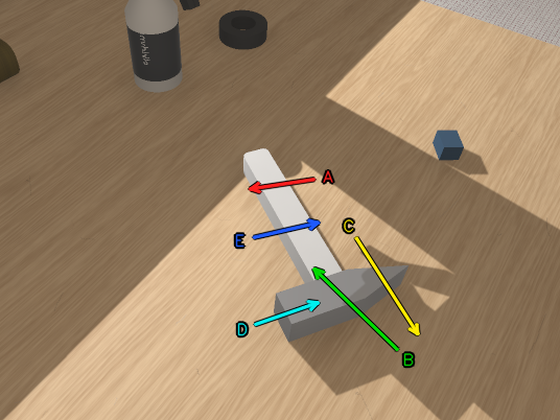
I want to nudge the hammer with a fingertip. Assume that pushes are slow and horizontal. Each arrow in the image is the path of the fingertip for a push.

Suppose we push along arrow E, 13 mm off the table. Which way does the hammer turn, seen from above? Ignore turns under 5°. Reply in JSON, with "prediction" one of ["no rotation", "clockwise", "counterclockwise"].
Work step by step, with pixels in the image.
The push goes from (254, 237) to (317, 222).
In the image, it goes mostly right.
The center of mass is at (328, 291).
The push's line passes above the center of mass.
Pushing right, above the center of mass, turns it clockwise.
Answer: {"prediction": "clockwise"}
